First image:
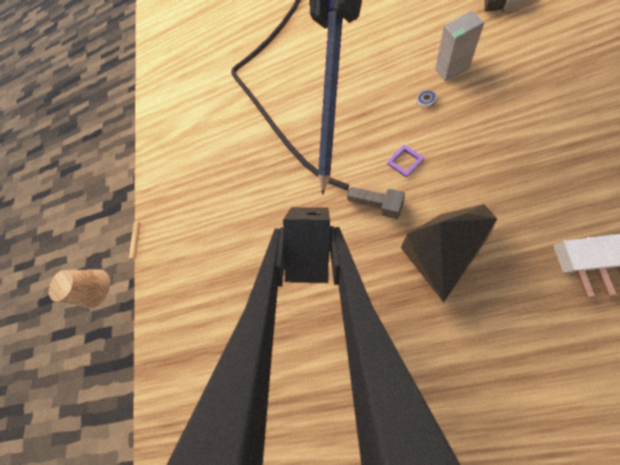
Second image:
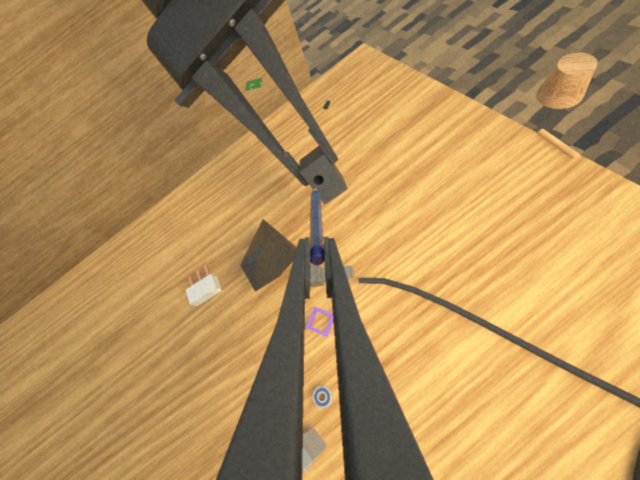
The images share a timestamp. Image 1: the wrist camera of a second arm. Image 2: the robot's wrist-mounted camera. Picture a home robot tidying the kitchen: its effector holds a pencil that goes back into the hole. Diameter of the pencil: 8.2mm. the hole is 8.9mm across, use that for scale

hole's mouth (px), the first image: (314, 213)
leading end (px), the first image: (322, 194)
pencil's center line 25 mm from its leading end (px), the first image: (326, 148)
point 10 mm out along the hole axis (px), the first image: (314, 196)
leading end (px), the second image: (315, 188)
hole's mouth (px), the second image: (318, 180)
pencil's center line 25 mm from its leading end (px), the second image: (315, 202)
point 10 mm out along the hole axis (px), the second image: (319, 184)
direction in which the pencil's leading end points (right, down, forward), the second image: [-0.02, -0.57, 0.82]
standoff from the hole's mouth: 0.0108 m
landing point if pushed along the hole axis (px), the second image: (314, 184)
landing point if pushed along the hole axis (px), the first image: (322, 213)
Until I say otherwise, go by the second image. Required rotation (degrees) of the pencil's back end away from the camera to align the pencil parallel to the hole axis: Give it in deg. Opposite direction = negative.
-2
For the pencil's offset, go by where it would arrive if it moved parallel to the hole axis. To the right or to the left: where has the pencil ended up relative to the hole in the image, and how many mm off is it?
To the left, 3.9 mm
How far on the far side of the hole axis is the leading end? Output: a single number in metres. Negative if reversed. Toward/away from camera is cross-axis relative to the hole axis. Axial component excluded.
+0.0027
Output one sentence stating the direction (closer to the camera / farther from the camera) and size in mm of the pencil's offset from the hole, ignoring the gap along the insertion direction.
The pencil is 2.7 mm farther from the camera.
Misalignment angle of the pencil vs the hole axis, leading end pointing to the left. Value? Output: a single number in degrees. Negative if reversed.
-3
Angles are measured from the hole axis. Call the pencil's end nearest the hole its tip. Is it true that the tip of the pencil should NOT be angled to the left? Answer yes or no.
no
